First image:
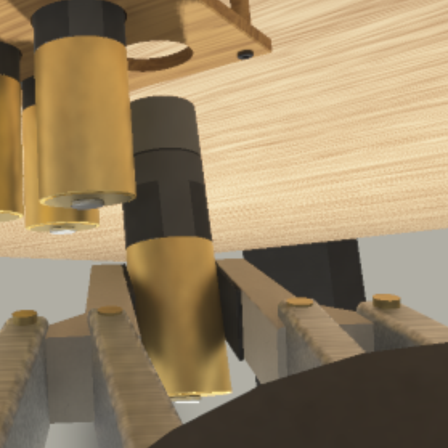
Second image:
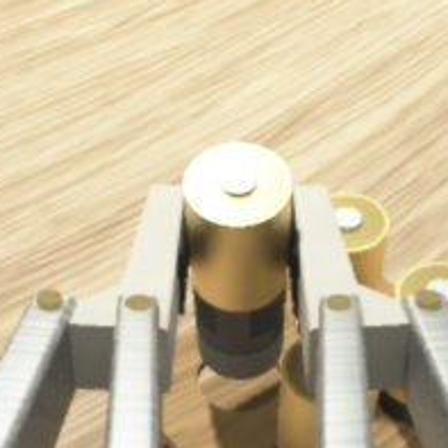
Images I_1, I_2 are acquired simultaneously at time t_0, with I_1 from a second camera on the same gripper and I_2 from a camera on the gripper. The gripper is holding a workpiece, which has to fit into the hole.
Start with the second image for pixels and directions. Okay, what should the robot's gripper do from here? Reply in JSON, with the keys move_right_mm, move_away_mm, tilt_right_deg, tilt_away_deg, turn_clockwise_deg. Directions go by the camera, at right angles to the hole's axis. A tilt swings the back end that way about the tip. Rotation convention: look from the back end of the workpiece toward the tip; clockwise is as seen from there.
{"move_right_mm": -0.1, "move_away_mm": -0.1, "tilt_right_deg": 1, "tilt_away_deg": 9, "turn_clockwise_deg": 0}
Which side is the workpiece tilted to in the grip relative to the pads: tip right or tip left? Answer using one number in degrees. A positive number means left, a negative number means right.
-1
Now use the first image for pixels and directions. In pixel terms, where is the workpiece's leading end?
[154, 112]
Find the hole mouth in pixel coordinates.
[151, 57]
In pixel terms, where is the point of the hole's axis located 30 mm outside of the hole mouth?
[159, 167]
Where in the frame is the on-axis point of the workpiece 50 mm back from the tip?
[175, 305]
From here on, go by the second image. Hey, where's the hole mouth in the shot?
[240, 377]
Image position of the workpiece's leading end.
[240, 344]
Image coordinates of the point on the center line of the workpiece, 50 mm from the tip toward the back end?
[238, 238]
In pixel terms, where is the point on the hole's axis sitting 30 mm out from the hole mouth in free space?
[240, 310]
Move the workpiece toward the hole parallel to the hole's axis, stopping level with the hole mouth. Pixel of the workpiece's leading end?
[240, 377]
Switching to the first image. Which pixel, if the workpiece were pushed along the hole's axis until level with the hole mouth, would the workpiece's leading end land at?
[150, 57]
